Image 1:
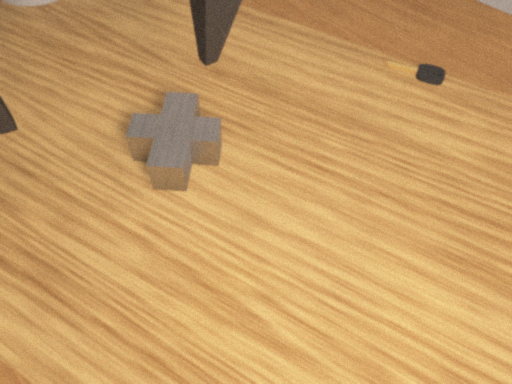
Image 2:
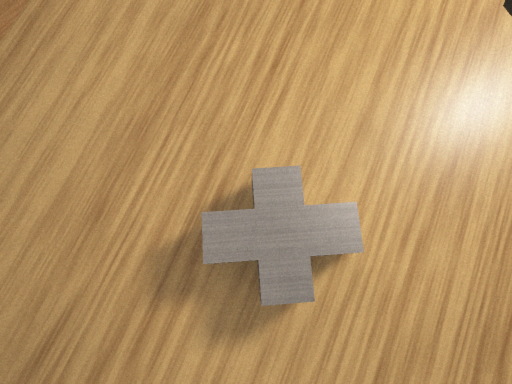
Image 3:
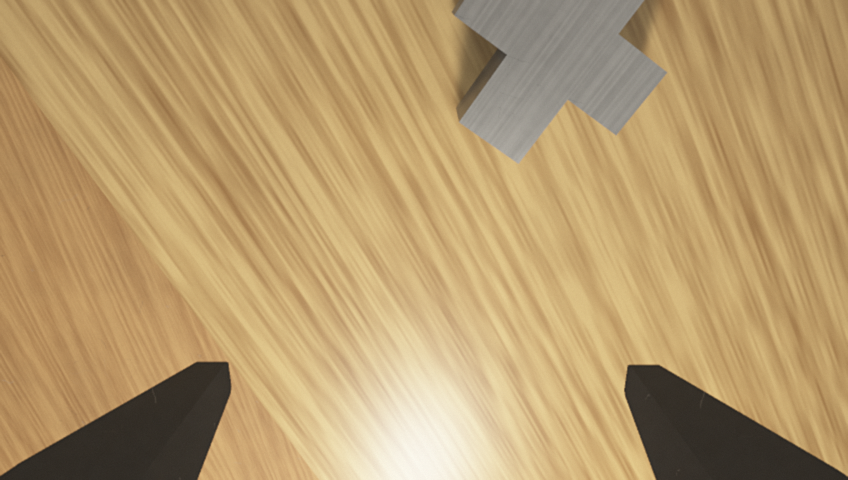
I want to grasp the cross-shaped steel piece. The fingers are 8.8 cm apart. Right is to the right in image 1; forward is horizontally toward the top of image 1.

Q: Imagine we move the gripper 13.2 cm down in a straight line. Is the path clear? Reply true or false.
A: false
